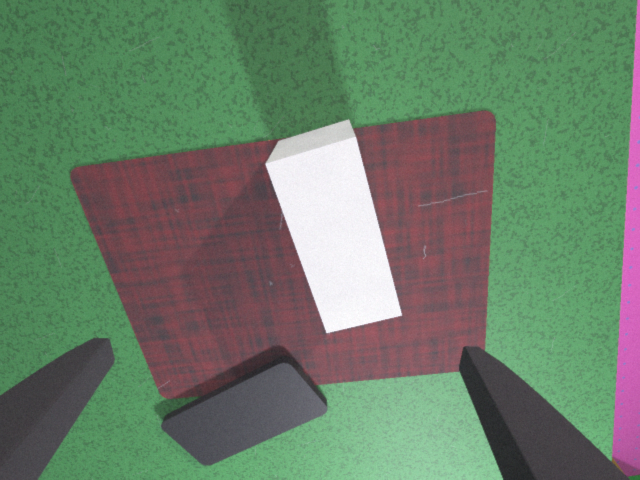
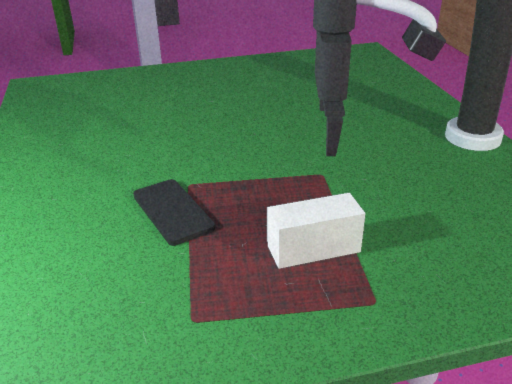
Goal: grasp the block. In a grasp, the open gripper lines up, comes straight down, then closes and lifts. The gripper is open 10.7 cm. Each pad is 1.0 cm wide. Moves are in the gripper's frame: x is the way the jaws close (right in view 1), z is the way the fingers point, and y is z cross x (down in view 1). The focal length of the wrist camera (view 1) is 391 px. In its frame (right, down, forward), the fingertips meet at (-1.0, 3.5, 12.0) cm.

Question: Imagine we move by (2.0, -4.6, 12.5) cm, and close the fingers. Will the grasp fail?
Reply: Yes

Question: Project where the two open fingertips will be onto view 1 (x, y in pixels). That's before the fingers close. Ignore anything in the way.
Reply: (245, 129) and (440, 133)

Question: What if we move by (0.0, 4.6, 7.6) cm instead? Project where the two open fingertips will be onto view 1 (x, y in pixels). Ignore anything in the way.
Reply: (200, 321) and (401, 326)

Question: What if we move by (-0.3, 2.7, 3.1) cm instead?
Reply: (155, 349) and (417, 355)

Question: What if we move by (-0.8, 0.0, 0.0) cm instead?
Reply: (86, 349) and (433, 357)

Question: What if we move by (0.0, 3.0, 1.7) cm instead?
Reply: (151, 382) and (433, 388)
